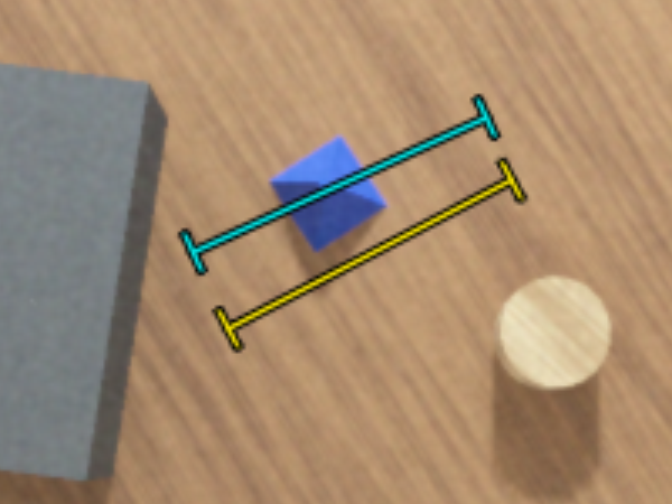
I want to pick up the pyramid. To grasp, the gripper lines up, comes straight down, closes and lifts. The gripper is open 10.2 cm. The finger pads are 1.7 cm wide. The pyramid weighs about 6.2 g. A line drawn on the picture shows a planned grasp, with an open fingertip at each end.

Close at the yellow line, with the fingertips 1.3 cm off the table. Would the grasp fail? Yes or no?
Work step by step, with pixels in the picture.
Open fingertips: (228, 328) and (511, 180)
Way in: clear.
Between the pads: nothing. They close 0.9 cm to the side of it.
Answer: Yes
